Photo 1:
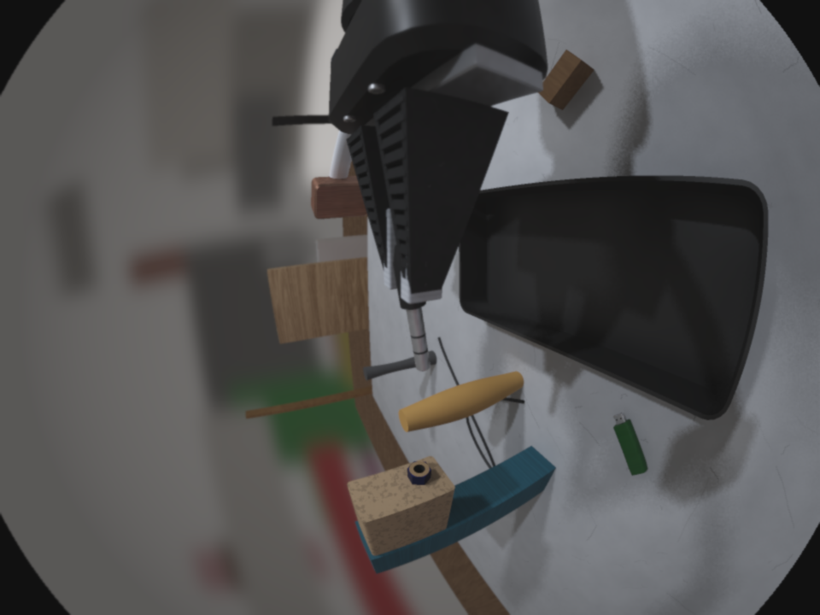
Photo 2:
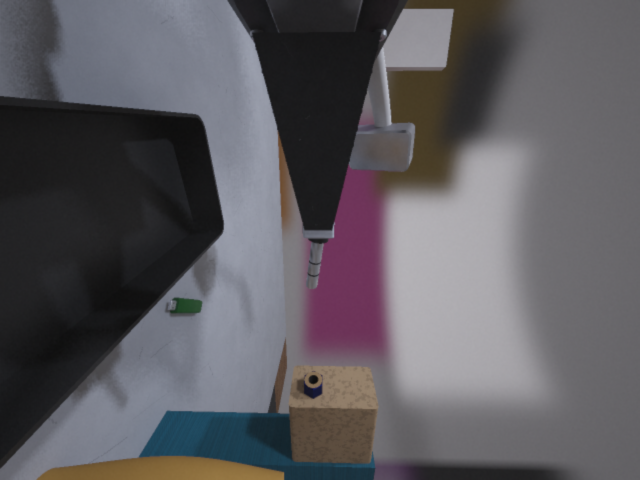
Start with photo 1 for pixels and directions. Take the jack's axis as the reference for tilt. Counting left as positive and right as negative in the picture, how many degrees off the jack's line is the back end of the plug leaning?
9°
